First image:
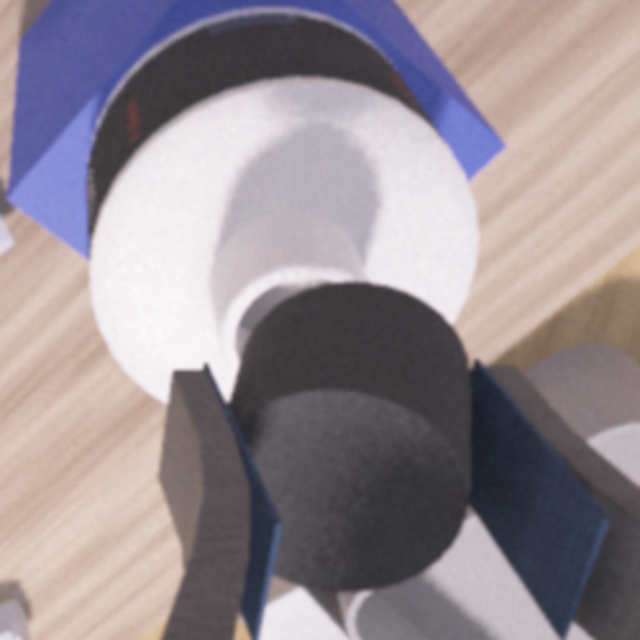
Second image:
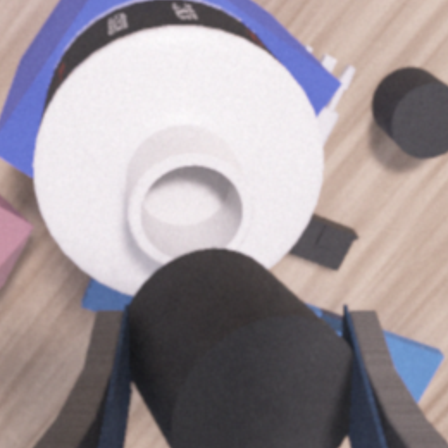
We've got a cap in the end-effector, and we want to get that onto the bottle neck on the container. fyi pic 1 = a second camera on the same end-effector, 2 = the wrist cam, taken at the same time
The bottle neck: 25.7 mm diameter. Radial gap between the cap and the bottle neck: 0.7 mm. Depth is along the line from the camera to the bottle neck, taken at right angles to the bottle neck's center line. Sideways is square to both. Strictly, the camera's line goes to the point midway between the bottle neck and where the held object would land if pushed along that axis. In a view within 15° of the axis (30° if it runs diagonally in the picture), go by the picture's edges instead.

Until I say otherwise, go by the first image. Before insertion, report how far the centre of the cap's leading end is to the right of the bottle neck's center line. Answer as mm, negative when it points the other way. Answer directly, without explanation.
+4.9

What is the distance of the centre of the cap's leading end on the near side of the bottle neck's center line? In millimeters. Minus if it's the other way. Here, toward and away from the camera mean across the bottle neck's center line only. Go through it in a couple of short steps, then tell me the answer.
The first image: leading end at (351, 378), bottle neck at (300, 336)
The second image: leading end at (203, 328), bottle neck at (192, 213)
Let g be the gap along the axis, d the offset away from the first image's camera, and s the offset to the right in the first image
s ≈ 4.9 mm
In the first image it looks 7.7 mm out along the axis: 0.5 g + 0.86 d - 0.02 s = 7.7
In the second image it looks 20.0 mm out along the axis: 0.4 g - 0.9 d + 0.2 s = 20.0
Solving: g = 29.4 mm, d = -8.0 mm
So: +8.0
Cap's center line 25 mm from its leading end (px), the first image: (336, 482)
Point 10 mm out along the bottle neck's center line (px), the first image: (310, 367)
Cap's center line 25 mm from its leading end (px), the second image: (261, 400)
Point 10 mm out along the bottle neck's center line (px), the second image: (197, 233)
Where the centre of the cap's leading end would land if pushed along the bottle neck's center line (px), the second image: (188, 256)
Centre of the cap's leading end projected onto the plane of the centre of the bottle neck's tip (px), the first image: (317, 283)

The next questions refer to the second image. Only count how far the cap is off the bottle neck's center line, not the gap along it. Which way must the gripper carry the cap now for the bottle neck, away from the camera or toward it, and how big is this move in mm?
Toward the camera, 9.1 mm.

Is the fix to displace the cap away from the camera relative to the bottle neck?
No

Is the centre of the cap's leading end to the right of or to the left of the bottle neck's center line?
Left

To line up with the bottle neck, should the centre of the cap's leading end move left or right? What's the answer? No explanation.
Right
